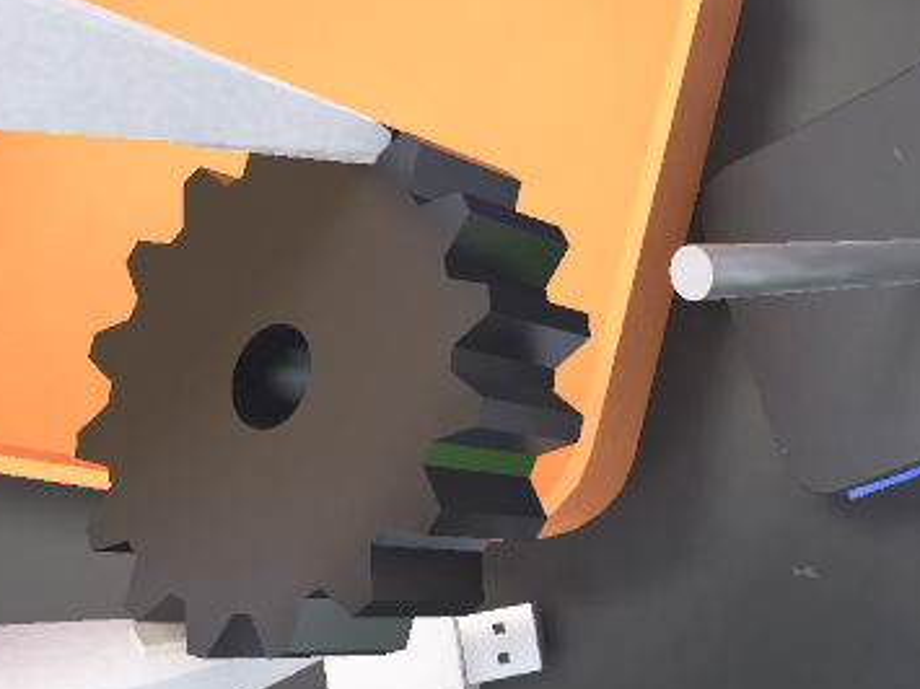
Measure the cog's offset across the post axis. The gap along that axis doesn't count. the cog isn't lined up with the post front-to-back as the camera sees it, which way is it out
forward, toward the camera
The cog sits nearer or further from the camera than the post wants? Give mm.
Nearer, 8 mm.
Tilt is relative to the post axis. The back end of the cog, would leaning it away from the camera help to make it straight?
Yes
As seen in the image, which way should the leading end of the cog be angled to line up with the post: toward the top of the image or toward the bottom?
top
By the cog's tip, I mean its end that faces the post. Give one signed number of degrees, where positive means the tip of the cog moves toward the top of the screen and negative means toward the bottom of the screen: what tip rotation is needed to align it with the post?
16
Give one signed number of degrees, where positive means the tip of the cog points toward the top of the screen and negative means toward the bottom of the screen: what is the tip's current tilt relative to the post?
-16
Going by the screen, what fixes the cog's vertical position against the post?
Bring it higher
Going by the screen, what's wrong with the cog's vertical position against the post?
It's low
